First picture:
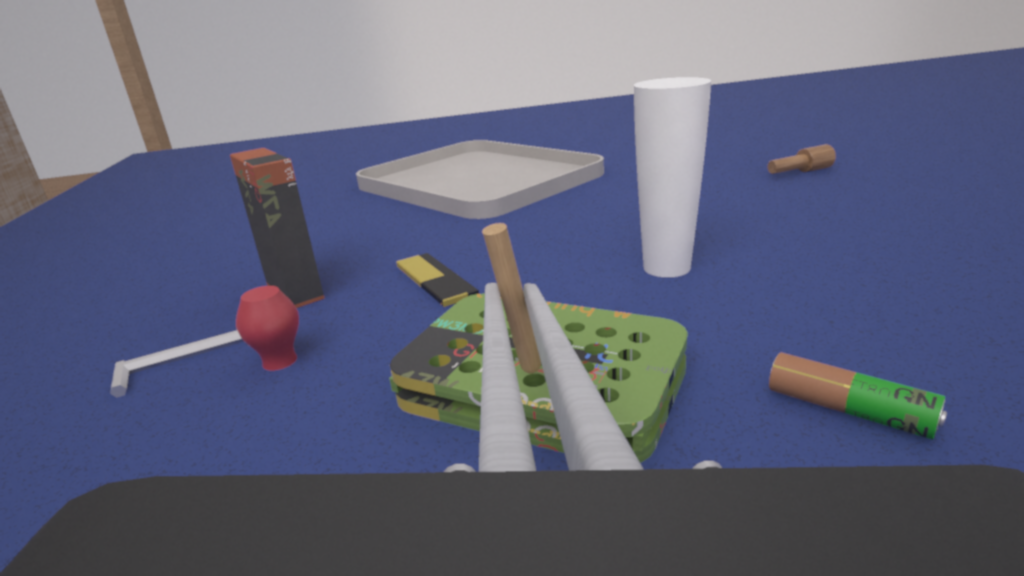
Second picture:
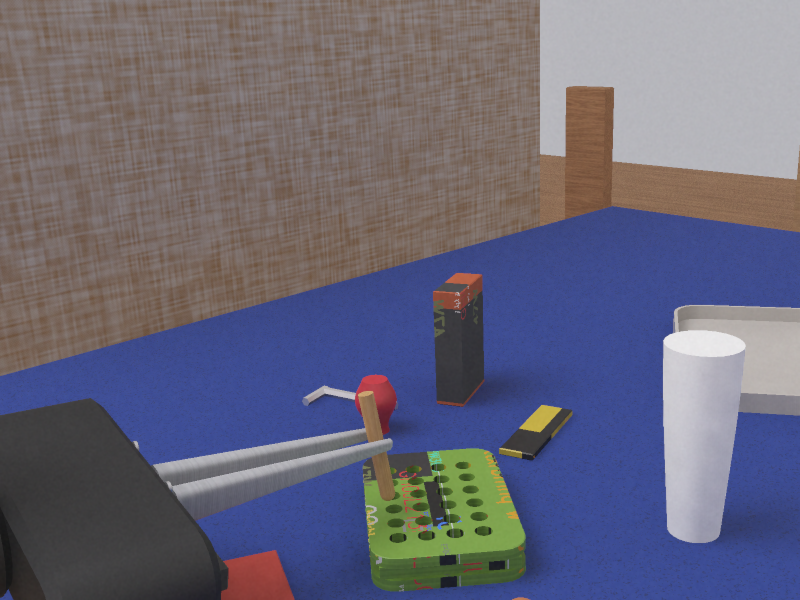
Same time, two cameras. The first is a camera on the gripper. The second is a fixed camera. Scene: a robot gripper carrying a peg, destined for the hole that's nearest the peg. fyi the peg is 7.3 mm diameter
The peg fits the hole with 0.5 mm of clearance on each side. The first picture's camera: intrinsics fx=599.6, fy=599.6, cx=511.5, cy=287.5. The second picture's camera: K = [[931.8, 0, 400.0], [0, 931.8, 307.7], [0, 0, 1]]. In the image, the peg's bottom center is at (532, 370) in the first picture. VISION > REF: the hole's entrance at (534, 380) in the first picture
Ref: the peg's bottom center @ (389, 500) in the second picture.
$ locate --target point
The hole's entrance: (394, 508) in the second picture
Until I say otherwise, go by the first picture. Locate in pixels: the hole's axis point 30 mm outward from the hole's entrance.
(528, 303)

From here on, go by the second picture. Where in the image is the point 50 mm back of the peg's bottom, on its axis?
(367, 403)

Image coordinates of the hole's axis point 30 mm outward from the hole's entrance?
(391, 452)

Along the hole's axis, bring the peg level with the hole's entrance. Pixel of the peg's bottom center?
(389, 510)

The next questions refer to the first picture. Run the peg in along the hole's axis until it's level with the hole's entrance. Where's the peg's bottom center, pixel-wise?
(533, 383)

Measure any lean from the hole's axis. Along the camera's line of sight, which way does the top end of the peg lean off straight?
Toward the camera

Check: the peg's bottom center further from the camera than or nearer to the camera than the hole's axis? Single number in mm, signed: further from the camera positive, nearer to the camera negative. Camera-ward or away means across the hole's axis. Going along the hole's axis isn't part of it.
-2.2

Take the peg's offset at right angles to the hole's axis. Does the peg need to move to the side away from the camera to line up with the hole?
Yes

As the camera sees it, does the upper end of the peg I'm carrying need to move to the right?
Yes

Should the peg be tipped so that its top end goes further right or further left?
right

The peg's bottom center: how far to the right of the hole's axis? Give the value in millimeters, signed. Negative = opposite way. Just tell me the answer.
-0.3

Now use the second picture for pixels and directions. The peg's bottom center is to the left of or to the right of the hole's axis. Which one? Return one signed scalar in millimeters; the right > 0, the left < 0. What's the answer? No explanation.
-2.1

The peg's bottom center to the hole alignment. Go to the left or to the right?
Right
